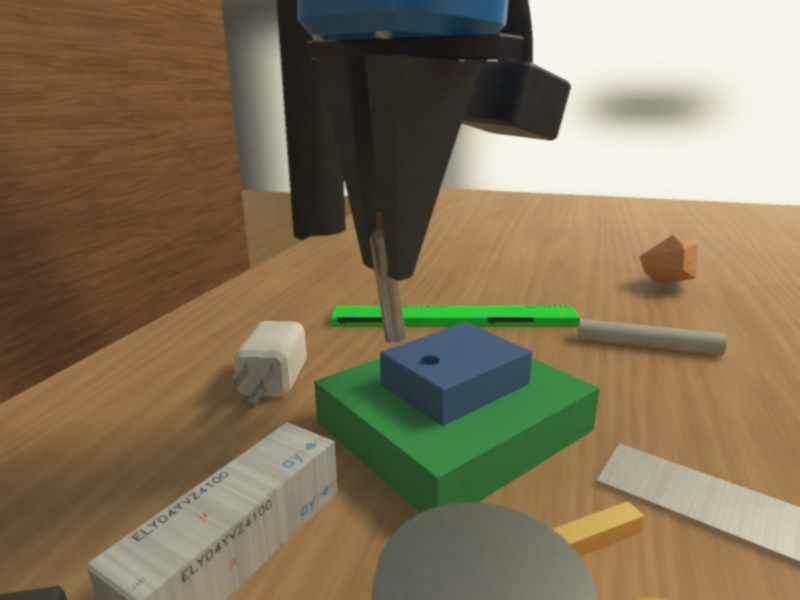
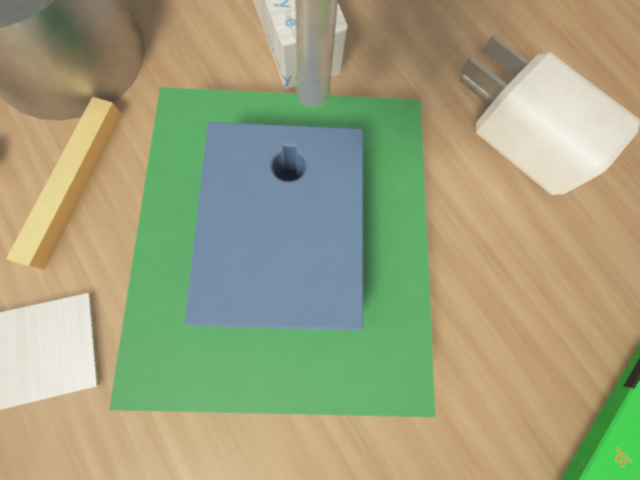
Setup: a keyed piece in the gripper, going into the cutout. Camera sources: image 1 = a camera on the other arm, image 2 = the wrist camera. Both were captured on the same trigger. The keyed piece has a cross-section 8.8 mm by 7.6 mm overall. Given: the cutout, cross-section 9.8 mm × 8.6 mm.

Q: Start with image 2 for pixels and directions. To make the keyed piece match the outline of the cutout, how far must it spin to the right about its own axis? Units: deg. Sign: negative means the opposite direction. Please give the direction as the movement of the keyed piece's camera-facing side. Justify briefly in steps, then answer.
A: Across its leading end, its midline runs from [296, 93] to [329, 93]
Matched to the cutout, that would run from [296, 92] to [329, 94]
So it's rolled about 2° to the right
Final answer: -2
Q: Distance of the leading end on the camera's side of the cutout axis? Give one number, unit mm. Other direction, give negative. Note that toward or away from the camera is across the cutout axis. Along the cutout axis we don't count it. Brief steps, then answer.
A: Image 2: leading end at [313, 93], cutout at [288, 165]
Image 1: leading end at [396, 337], cutout at [428, 359]
Let g be the gap along the axis, d the offset away from image 2's camera, and s the offset to the right in image 2
s ≈ 6.3 mm
In image 2 it looks 15.7 mm out along the axis: 0.44 g + 0.9 d - 0.07 s = 15.7
In image 1 it looks 8.6 mm out along the axis: 0.89 g - 0.33 d + 0.33 s = 8.6
Solving: g = 11.8 mm, d = 12.1 mm
Final answer: -12.1
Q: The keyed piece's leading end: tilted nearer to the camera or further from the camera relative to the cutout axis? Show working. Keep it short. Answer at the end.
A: If it were straight, the keyed piece would be seen about 36° from end-on
It's seen about 44° from end-on
Its upper end leans 44 - 36 = 8° further from the camera, so its leading end points nearer to the camera
Final answer: Nearer
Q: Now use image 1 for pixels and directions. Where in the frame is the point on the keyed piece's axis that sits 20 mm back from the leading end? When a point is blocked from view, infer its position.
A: [390, 293]
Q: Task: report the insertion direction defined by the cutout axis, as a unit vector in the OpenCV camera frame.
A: [0.01, 0.93, 0.36]
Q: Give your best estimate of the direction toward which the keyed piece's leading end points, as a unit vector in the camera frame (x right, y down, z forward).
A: [0.12, 0.89, 0.44]
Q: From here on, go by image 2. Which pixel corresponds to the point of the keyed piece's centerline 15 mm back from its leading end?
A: [315, 35]
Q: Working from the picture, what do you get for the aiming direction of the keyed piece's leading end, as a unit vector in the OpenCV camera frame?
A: [-0.04, 0.39, 0.92]
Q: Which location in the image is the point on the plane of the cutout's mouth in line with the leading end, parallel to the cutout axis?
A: [312, 122]
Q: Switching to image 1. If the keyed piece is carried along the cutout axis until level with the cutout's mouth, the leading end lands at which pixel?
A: [396, 363]
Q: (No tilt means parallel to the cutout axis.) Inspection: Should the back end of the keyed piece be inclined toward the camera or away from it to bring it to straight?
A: The back end should be inclined 5° away from the camera.
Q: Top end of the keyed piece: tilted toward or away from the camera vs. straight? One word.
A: toward
